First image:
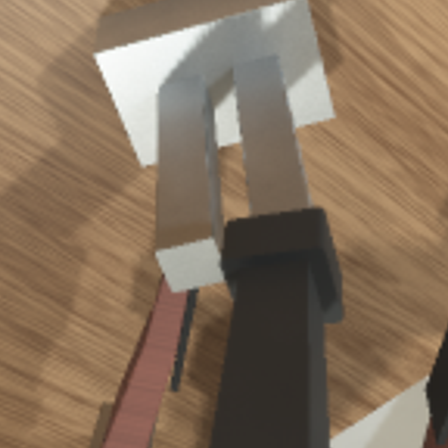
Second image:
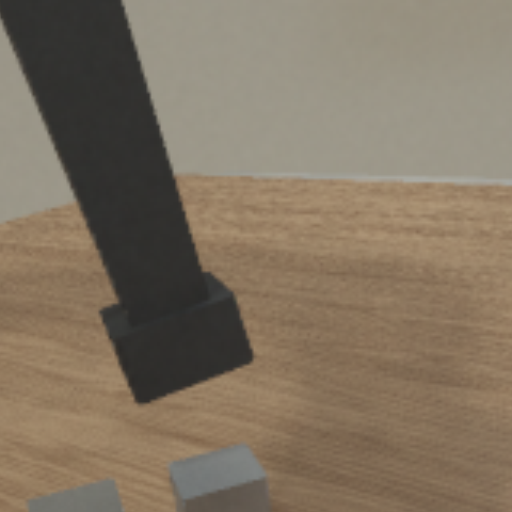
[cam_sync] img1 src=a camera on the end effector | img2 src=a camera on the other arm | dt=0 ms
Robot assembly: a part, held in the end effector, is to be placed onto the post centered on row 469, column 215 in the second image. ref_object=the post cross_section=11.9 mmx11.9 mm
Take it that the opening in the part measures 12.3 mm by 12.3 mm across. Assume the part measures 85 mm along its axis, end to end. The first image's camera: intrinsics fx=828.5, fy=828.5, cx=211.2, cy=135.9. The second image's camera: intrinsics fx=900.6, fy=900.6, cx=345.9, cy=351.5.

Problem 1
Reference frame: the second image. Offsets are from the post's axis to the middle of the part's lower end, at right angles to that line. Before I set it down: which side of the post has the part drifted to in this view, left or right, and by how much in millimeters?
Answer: Left, 1.4 millimeters
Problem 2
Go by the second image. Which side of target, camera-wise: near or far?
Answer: Far.
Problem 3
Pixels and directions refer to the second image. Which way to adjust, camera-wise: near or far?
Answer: Near.
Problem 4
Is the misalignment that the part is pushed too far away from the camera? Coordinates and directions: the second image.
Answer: Yes
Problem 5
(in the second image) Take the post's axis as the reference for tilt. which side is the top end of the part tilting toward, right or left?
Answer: left
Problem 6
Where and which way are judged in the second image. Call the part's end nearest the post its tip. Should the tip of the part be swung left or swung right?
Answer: It should be swung left.
